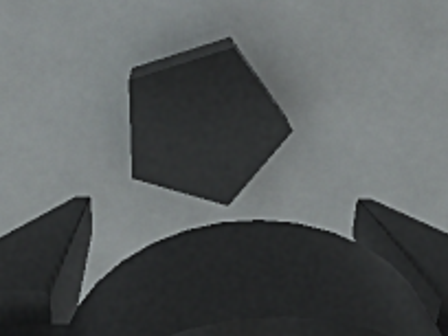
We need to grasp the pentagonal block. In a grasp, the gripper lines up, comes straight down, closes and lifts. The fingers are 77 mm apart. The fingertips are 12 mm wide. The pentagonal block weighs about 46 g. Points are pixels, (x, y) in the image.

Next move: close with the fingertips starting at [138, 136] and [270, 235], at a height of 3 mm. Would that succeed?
No
